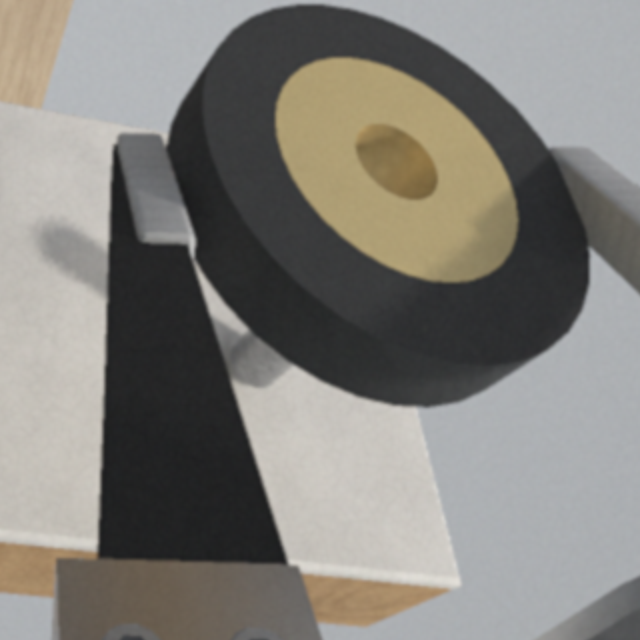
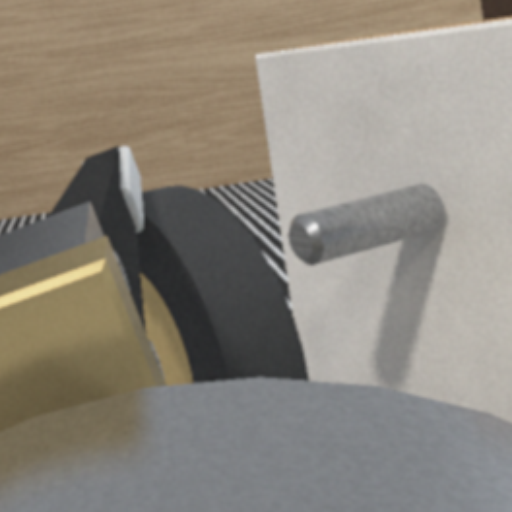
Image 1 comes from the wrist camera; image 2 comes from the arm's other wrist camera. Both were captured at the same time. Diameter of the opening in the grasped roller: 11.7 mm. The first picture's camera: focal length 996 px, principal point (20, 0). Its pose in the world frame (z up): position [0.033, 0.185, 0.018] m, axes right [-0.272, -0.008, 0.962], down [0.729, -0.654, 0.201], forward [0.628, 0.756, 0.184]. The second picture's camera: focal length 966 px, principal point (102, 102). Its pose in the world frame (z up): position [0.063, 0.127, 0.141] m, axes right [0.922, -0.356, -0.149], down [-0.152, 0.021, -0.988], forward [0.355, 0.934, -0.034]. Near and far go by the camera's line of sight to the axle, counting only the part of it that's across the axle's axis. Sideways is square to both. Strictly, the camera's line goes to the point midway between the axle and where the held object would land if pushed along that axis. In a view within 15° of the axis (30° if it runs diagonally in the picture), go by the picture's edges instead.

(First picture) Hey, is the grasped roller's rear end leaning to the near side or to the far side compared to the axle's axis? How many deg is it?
0°
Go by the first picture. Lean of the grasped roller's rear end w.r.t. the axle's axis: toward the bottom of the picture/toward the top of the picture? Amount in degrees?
0°
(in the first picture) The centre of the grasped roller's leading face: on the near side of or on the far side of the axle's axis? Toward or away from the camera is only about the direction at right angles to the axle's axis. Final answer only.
Near side
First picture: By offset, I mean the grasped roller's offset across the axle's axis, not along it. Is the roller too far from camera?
No
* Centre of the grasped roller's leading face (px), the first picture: (344, 213)
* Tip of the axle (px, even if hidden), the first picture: (336, 285)
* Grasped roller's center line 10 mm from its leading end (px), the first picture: (383, 174)
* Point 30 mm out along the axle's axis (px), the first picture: (443, 185)
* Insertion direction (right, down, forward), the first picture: [-0.27, 0.66, 0.70]
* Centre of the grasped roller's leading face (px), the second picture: (208, 346)
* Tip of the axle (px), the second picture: (300, 241)
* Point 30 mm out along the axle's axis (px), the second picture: (155, 280)
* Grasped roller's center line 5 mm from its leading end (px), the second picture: (182, 354)
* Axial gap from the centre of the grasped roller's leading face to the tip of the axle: 24 mm
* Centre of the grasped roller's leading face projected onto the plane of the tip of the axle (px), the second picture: (320, 311)
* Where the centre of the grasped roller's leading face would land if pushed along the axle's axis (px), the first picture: (269, 290)
